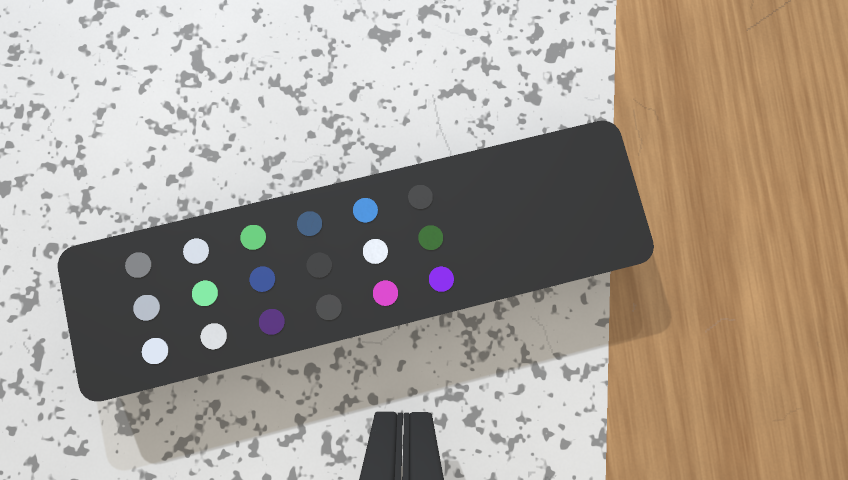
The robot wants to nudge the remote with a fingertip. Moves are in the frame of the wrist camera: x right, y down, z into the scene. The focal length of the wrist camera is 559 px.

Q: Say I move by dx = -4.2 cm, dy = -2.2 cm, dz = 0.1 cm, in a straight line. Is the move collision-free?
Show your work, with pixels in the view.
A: Path of the gripper's tip: (403, 425) to (254, 345)
Height above the table: 1.2 cm to 1.2 cm
After 3.3 cm, a finger hits the remote at (273, 356).
Answer: No
